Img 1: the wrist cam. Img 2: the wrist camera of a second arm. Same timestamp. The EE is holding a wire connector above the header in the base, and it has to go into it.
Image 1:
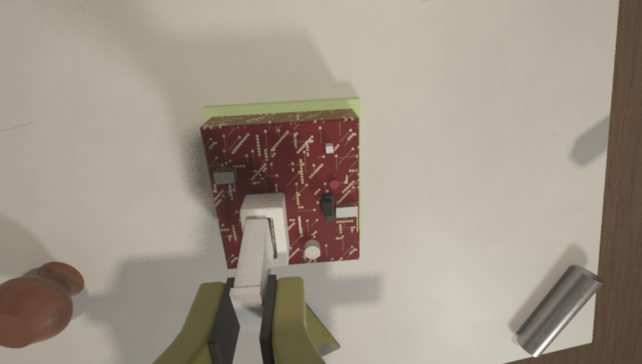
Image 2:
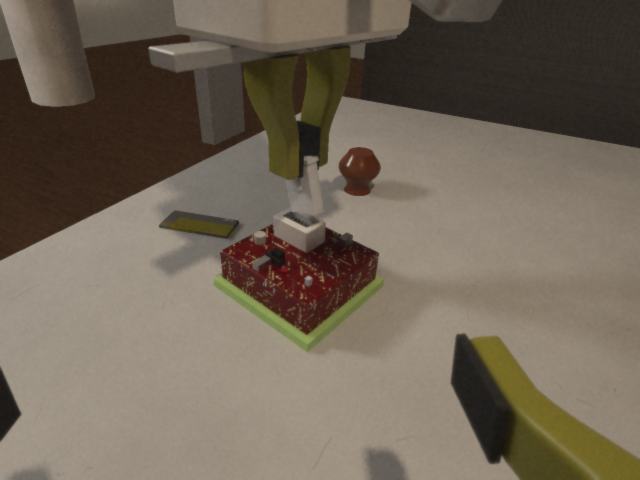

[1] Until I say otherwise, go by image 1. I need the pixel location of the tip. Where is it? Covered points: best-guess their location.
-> [260, 237]

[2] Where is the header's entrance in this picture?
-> [264, 239]

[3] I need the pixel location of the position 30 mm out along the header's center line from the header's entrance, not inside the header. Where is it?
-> [254, 295]

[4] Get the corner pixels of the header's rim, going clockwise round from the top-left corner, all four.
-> [251, 218], [272, 217], [277, 258], [257, 260]

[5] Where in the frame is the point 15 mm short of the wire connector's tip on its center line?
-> [255, 272]

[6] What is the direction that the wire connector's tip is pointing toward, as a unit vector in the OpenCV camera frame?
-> [-0.05, -0.61, 0.79]

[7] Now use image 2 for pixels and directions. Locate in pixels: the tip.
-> [307, 211]

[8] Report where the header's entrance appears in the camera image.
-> [299, 218]

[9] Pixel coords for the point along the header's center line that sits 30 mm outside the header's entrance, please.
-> [300, 168]

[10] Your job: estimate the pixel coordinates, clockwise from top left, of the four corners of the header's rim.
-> [282, 215], [292, 210], [316, 222], [306, 227]

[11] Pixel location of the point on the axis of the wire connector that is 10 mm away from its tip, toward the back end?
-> [304, 193]

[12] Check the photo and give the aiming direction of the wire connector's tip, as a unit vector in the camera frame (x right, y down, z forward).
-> [0.14, 0.91, 0.38]

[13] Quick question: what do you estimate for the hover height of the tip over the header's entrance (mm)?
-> 7

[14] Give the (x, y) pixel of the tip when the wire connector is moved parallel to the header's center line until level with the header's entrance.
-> [307, 222]

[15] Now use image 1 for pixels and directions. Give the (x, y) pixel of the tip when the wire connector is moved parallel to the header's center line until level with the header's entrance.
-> [262, 226]

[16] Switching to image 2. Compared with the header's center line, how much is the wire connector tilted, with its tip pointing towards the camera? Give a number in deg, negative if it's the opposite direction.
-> 10

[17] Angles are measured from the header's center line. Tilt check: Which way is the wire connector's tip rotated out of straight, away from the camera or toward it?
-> The tip is rotated 10° toward the camera.

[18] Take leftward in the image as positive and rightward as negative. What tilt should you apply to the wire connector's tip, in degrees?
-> 10°

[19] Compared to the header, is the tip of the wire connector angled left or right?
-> Right.

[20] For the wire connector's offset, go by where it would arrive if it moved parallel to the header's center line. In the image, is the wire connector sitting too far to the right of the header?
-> Yes

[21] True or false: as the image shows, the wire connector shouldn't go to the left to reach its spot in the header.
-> False

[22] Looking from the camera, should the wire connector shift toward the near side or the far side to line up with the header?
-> Far side

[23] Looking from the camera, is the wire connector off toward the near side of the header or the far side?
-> Near side

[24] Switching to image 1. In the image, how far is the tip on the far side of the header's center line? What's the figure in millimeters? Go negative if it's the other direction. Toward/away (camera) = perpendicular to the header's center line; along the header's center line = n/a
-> -5
